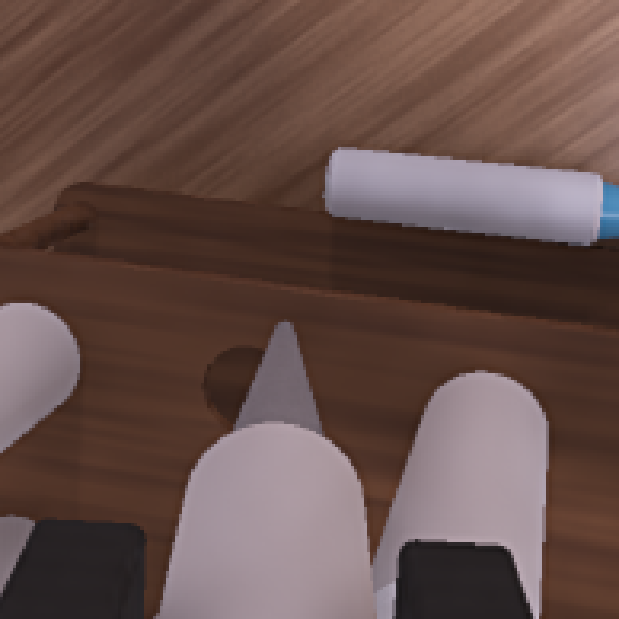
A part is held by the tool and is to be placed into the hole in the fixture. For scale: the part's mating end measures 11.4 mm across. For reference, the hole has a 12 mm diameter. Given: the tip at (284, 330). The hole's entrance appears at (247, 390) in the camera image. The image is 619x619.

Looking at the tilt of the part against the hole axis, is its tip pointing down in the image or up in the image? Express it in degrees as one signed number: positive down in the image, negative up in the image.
-1

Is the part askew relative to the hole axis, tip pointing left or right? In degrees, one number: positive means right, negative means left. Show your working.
Tip at (284, 330)
50 mm back along its center line: (274, 513)
If it were straight, that would be at (147, 492)
The difference has a component of 122.4 px right
At about 11.39 px/mm, that's 122.4 / 11.39 = 10.7 mm
Its tail end leans asin(10.7 / 50) = 12° that way, so its tip points left
Answer: -12

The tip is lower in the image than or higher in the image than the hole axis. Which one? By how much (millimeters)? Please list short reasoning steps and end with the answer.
Tip at (284, 330), hole at (247, 390)
Gap along the axis ≈ 0.4 mm
Pushed straight in, it lands at (285, 329)
Its miss has a component of 64.5 px up in the image
Scale that way ≈ 7.55 px/mm
Offset = 64.5 / 7.55 = 8.5 mm
Answer: Higher, 8.5 mm

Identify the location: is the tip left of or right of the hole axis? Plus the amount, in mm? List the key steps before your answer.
Tip at (284, 330), hole at (247, 390)
Gap along the axis ≈ 0.4 mm
Pushed straight in, it lands at (285, 329)
Its miss has a component of 37.7 px right
Scale that way ≈ 7.62 px/mm
Offset = 37.7 / 7.62 = 4.9 mm
Answer: Right, 4.9 mm
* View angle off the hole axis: 24 degrees
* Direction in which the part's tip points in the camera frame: [0.01, -0.19, 0.98]
